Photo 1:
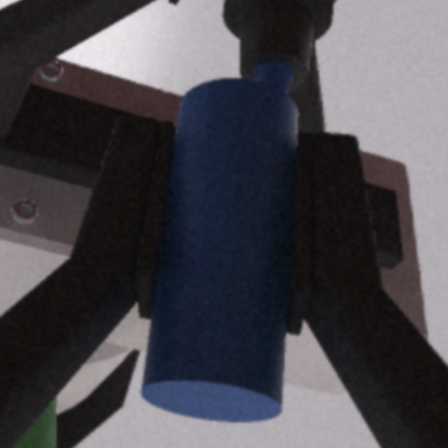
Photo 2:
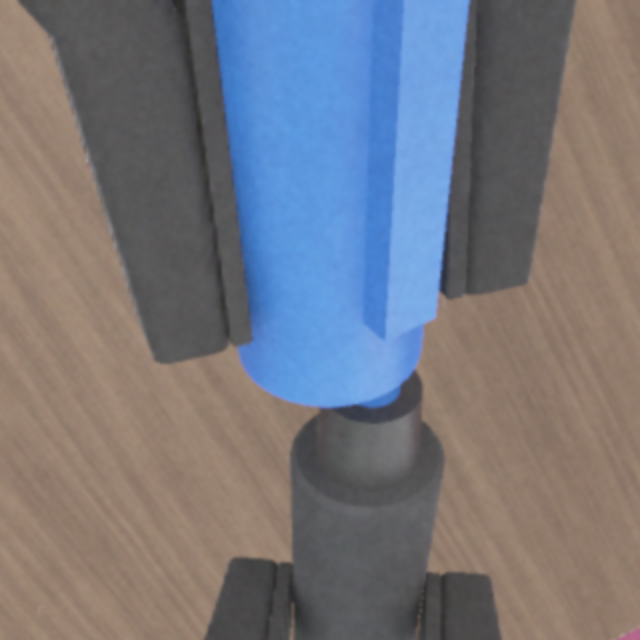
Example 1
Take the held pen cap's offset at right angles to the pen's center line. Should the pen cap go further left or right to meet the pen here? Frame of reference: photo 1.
right
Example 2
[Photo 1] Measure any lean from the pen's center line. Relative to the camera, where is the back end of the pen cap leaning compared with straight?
Toward the camera
